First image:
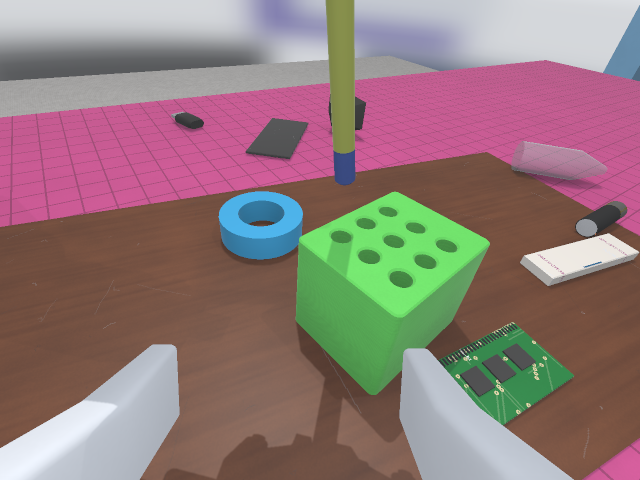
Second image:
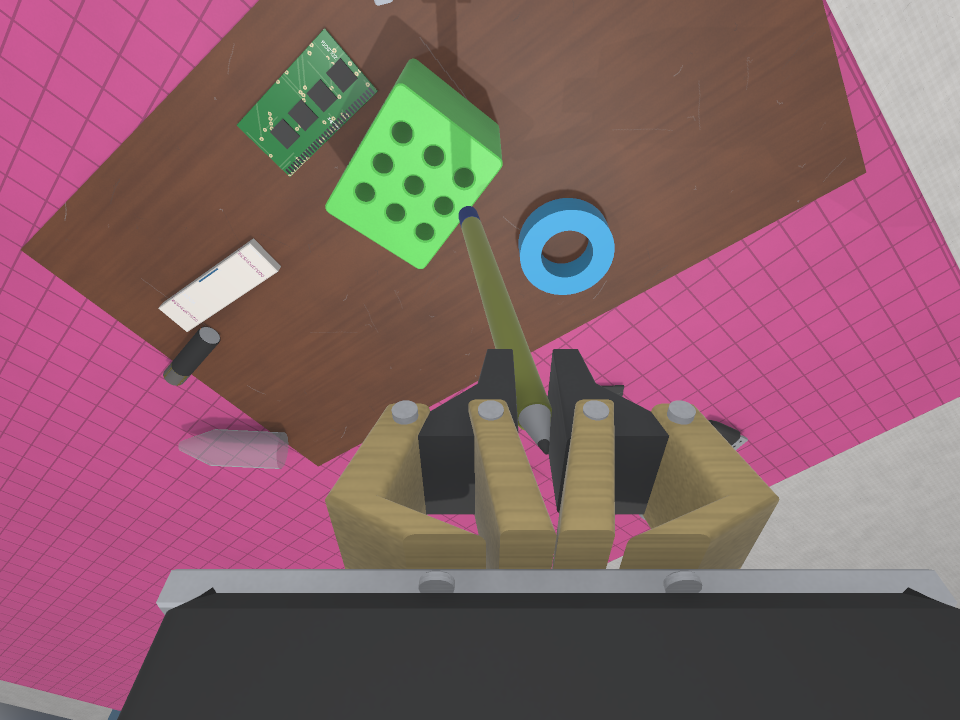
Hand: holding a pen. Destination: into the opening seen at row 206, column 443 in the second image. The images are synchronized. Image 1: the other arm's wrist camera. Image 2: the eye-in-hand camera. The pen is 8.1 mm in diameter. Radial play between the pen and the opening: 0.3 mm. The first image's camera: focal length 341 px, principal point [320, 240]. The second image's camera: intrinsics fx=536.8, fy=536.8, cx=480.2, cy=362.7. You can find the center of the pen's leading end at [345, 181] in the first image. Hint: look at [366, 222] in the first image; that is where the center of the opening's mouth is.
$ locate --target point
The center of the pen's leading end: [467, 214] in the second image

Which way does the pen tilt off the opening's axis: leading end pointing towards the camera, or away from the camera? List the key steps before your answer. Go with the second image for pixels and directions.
If it were straight, the pen would be seen about 24° from end-on
It's seen about 19° from end-on
Its rear end leans 24 - 19 = 5° towards the camera, so its leading end points away from the camera
Answer: Away
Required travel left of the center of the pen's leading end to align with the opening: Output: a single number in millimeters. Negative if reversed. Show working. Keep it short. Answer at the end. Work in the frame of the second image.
Leading end at [467, 214], opening at [443, 206]
Gap along the axis ≈ 21.6 mm
Pushed straight in, it lands at [468, 194]
Its miss has a component of 23.9 px right
Scale that way ≈ 2.24 px/mm
Offset = 23.9 / 2.24 = 10.7 mm
Answer: +10.7
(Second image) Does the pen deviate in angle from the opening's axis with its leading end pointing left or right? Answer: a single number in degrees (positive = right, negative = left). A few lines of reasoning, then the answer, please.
Leading end at [467, 214]
50 mm back along its center line: [483, 263]
If it were straight, that would be at [465, 275]
The difference has a component of 17.3 px right
At about 2.95 px/mm, that's 17.3 / 2.95 = 5.9 mm
Its rear end leans asin(5.9 / 50) = 7° that way, so its leading end points left
Answer: -7
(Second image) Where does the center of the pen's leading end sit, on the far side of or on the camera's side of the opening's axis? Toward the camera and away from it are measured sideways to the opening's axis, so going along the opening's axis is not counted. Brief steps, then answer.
The second image: leading end at [467, 214], opening at [443, 206]
The first image: leading end at [345, 181], opening at [366, 222]
Let g be the gap along the axis, d the offset away from the second image's camera, and s the offset to the right in the second image
s ≈ 10.7 mm
In the second image it looks 1.7 mm out along the axis: 0.39 g + 0.92 d - 0.05 s = 1.7
In the first image it looks 14.5 mm out along the axis: 0.82 g + 0.56 d + 0.05 s = 14.5
Solving: g = 21.6 mm, d = -6.7 mm
Answer: Camera's side
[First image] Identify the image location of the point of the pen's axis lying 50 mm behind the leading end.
[341, 37]
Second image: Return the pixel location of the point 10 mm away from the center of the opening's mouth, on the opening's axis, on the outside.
[442, 215]
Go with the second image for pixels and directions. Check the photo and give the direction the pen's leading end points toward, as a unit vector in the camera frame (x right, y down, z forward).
[-0.13, -0.56, 0.82]
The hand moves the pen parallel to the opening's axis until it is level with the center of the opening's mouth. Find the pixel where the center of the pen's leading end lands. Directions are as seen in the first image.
[339, 224]
